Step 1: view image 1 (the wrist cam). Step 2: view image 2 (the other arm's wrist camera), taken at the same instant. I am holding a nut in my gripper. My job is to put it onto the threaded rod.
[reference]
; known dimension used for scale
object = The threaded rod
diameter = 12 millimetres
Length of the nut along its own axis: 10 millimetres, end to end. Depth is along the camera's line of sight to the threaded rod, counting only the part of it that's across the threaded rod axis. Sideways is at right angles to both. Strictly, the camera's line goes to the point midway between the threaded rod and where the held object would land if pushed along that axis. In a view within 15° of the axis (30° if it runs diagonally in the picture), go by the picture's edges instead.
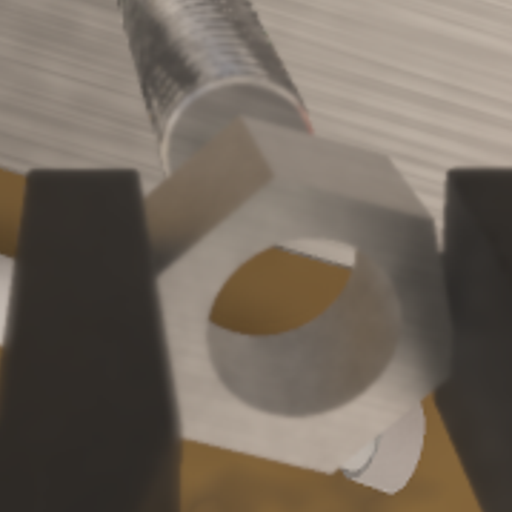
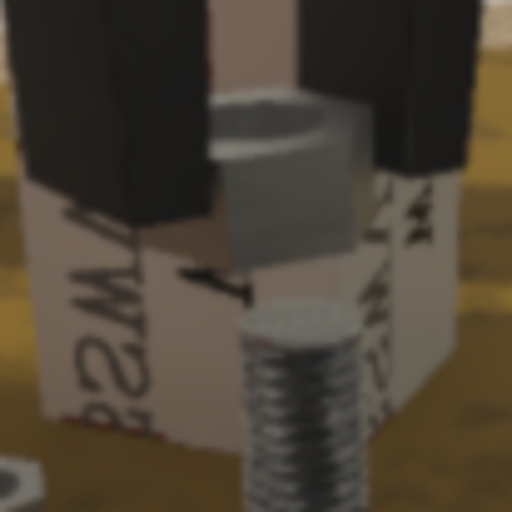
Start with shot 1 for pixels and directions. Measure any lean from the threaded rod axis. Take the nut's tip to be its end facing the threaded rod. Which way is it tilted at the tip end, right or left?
left
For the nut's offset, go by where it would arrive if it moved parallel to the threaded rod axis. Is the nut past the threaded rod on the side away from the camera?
Yes
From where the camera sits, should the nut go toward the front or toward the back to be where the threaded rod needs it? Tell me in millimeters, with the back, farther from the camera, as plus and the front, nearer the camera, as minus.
-4 mm
